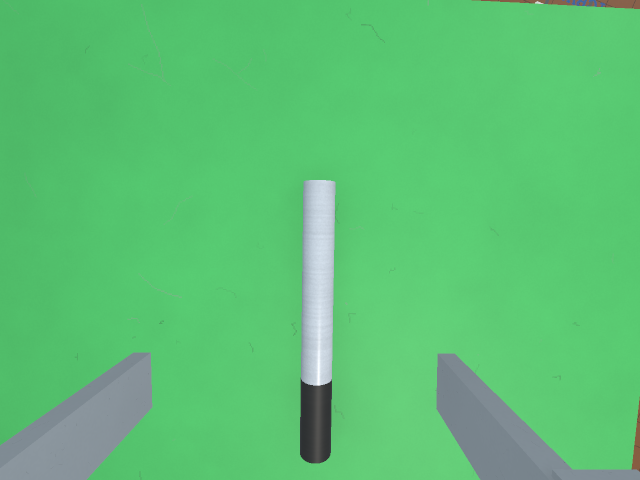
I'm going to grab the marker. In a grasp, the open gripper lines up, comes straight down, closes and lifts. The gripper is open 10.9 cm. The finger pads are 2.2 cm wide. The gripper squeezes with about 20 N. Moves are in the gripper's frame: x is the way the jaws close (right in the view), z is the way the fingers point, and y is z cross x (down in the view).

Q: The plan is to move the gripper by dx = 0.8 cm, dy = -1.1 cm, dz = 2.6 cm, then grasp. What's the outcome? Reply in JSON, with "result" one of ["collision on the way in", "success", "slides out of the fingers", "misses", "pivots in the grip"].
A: {"result": "misses"}
